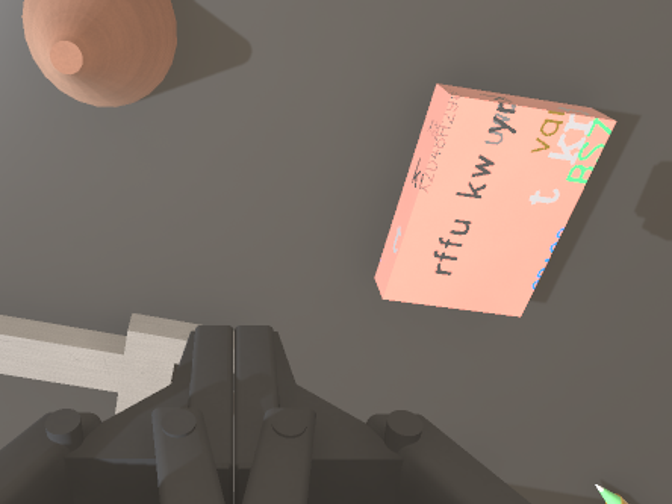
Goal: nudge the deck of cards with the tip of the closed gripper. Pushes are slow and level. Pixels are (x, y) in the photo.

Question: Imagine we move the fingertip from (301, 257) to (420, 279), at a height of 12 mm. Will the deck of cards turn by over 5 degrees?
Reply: Yes.
